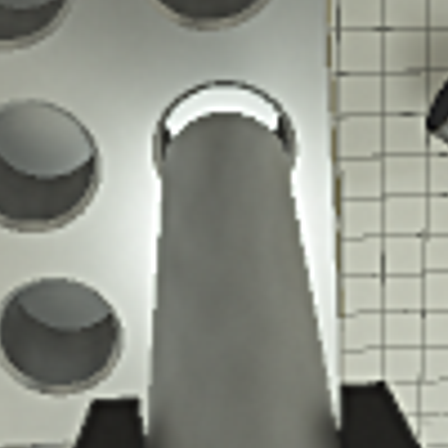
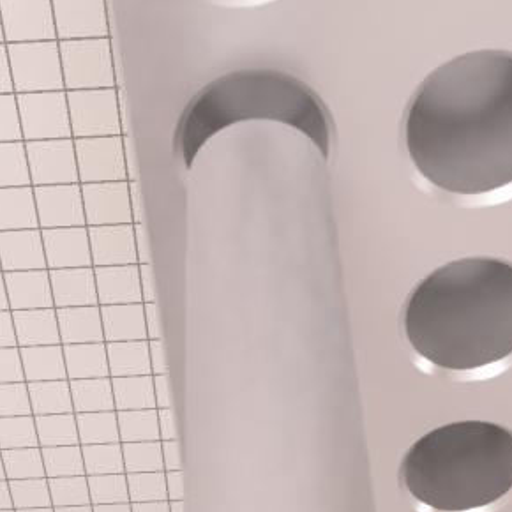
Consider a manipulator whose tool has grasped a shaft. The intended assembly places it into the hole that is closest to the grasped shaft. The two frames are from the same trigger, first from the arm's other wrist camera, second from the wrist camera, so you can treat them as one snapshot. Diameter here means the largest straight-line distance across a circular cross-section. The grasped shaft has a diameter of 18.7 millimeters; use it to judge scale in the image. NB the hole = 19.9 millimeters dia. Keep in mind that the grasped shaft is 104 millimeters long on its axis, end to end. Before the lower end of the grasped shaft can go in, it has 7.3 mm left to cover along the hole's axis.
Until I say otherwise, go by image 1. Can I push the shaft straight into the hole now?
Yes. It's lined up and straight, so push it straight in.
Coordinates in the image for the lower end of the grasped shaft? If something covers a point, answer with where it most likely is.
(225, 165)
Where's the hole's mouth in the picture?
(224, 150)
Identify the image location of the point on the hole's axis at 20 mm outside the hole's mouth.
(227, 199)
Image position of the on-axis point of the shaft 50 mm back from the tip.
(234, 321)
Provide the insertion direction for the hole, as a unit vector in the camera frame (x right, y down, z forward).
[-0.02, -0.53, 0.85]
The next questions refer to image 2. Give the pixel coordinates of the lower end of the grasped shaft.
(258, 178)
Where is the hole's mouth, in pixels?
(256, 150)
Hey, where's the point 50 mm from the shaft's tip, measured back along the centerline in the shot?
(273, 418)
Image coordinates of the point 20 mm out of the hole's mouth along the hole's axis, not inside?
(260, 228)
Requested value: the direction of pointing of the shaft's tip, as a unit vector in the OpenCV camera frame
[-0.04, -0.72, 0.69]
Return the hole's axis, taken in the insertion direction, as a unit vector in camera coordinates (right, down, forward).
[-0.04, -0.72, 0.69]
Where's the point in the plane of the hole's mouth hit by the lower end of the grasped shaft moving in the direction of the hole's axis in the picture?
(256, 151)
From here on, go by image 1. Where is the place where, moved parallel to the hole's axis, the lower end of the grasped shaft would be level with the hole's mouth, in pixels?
(224, 149)
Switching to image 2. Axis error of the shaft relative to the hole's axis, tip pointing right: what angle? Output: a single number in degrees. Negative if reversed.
0
